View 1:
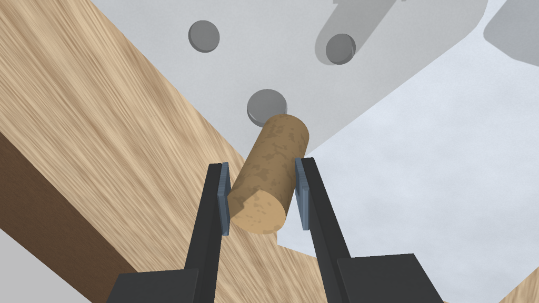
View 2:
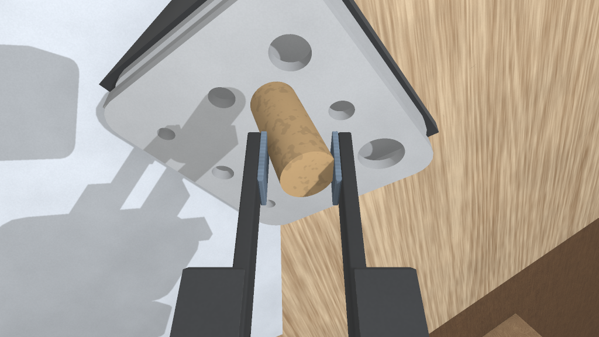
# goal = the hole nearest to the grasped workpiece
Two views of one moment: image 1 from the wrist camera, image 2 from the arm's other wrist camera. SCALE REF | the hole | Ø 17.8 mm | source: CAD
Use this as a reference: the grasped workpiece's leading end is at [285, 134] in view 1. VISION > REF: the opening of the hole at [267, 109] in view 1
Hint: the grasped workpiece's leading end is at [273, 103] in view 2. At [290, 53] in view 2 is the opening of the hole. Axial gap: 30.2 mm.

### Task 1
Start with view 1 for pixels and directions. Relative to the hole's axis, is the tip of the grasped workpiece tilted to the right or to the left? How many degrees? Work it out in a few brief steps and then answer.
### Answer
Tip at [285, 134]
30 mm back along its center line: [264, 188]
If it were straight, that would be at [295, 174]
The difference has a component of 33.0 px to the left
At about 3.48 px/mm, that's 33.0 / 3.48 = 9.5 mm
Its tail end leans asin(9.5 / 30) = 18° that way, so its tip points to the right
Answer: 18 deg right

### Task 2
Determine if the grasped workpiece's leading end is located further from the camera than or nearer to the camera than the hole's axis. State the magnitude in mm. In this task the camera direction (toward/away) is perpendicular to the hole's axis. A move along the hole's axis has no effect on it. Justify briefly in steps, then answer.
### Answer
View 1: tip at [285, 134], hole at [267, 109]
View 2: tip at [273, 103], hole at [290, 53]
Let g be the gap along the axis, d the offset away from view 1's camera, and s the offset to the right in view 1
s ≈ 5.3 mm
In view 1 it looks 10.1 mm out along the axis: 0.31 g + 0.95 d - 0.05 s = 10.1
In view 2 it looks 17.2 mm out along the axis: 0.57 g - 0.81 d + 0.14 s = 17.2
Solving: g = 30.3 mm, d = 1.0 mm
Answer: 1.0 mm further

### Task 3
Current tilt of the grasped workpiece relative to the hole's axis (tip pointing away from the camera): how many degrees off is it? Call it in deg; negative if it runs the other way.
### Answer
-7
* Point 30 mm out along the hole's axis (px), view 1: [270, 134]
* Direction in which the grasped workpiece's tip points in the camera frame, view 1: [0.24, -0.56, 0.79]
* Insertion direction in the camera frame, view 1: [-0.05, -0.42, 0.91]
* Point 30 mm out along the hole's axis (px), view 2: [288, 103]
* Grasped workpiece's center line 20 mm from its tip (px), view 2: [289, 135]
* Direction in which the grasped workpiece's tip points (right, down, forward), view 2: [-0.30, -0.63, 0.71]
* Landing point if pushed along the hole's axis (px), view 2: [276, 52]
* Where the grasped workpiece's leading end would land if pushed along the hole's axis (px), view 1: [279, 109]
